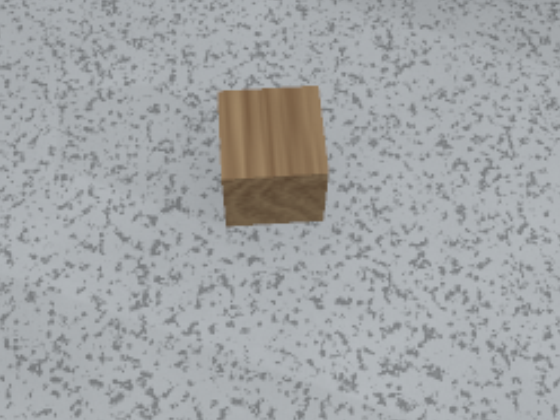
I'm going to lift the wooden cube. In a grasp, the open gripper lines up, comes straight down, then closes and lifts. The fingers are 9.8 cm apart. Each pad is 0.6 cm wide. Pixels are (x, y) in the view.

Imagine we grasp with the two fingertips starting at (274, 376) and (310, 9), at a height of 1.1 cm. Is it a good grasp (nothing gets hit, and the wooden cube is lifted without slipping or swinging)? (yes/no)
yes
